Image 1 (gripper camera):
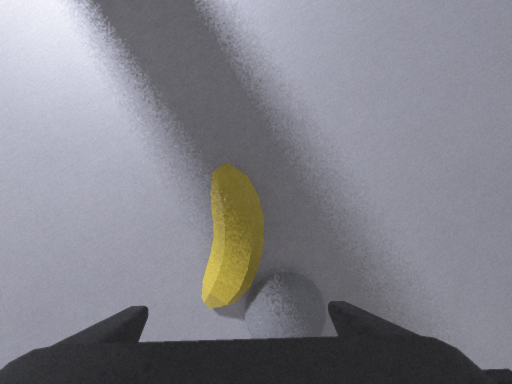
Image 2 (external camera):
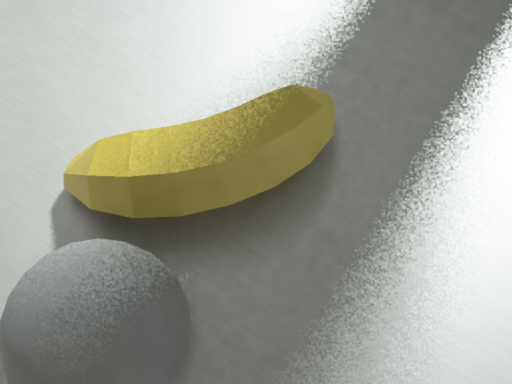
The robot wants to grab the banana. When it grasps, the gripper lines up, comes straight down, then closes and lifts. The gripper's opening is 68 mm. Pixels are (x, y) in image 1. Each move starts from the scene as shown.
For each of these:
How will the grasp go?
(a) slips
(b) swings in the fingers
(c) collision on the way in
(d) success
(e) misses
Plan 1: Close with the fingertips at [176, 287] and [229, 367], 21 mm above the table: e
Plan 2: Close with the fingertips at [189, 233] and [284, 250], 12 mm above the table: d
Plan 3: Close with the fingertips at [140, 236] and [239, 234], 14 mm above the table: c
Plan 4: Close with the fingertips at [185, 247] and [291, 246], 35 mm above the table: e
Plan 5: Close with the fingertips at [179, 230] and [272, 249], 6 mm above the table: d
